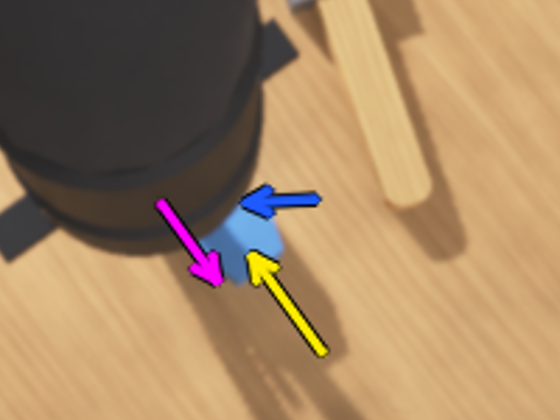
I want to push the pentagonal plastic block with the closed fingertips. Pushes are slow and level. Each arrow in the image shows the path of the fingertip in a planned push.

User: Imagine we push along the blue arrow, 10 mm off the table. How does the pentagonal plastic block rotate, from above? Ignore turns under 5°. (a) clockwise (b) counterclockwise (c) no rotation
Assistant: b

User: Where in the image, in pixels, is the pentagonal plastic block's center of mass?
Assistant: (238, 239)

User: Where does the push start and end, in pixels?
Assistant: From (315, 199) to (246, 202)
